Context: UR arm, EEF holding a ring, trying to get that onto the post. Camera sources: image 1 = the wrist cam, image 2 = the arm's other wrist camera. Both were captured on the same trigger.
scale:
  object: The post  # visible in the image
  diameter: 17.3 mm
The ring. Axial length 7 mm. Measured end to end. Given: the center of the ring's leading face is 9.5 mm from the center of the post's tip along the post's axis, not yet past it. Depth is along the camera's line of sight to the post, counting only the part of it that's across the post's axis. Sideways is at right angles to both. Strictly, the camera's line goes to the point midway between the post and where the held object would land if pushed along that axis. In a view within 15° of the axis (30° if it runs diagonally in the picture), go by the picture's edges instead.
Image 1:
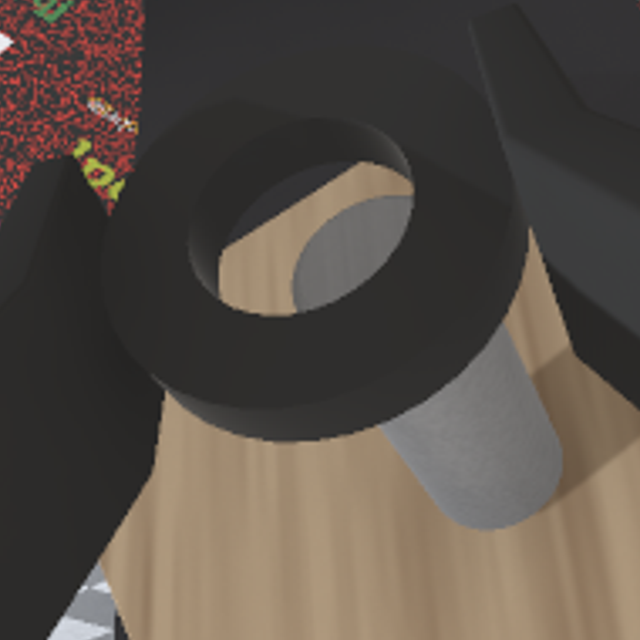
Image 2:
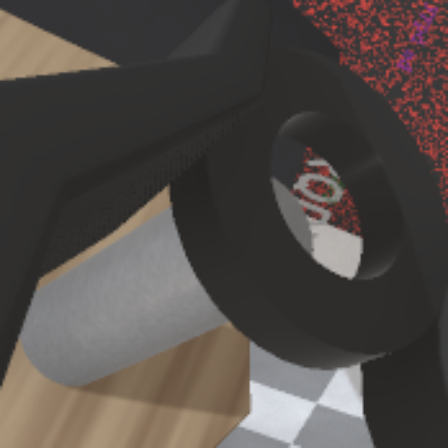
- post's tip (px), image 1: (372, 260)
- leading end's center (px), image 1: (324, 253)
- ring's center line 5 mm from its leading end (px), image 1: (304, 222)
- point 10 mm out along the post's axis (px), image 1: (337, 200)
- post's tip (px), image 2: (268, 225)
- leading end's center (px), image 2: (299, 215)
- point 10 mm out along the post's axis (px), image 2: (323, 193)
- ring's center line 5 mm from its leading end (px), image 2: (329, 199)
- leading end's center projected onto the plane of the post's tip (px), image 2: (246, 245)
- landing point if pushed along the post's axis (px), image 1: (359, 308)
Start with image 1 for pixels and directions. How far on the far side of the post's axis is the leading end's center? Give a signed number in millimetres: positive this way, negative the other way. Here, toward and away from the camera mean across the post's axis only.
-4.0
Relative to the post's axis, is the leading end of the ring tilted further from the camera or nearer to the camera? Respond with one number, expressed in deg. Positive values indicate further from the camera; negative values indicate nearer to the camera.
+2
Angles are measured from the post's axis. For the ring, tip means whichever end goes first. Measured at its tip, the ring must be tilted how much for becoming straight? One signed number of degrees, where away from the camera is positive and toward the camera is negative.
-2°
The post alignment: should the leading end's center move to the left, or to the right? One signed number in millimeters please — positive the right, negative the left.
+3.4
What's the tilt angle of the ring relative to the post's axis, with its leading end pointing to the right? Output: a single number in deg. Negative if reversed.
0
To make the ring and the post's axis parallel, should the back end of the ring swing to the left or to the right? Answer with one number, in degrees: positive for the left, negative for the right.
0
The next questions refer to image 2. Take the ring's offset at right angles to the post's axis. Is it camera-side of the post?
Yes.
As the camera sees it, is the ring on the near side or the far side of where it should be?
the near side
